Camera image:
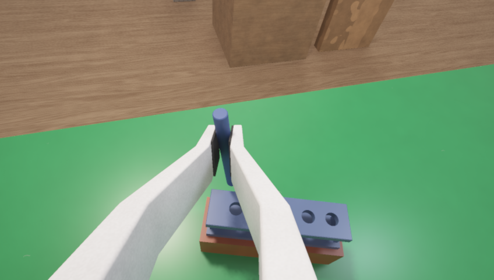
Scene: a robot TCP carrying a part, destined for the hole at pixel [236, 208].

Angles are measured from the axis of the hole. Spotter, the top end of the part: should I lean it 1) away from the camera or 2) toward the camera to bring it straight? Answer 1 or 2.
1
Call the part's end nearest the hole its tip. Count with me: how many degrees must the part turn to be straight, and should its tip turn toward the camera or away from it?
2 degrees, toward the camera.
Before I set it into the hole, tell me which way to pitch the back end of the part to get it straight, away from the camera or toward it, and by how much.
Away from the camera by 2°
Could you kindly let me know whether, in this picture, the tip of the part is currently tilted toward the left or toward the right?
The tip is tilted toward the right.
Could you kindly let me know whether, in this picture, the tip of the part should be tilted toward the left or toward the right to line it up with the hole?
The tip should be tilted toward the left.
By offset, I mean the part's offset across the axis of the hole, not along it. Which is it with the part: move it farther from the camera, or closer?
Move it closer to the camera, 16 mm.
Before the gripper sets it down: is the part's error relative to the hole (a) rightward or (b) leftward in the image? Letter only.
b
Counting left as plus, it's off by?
6 mm
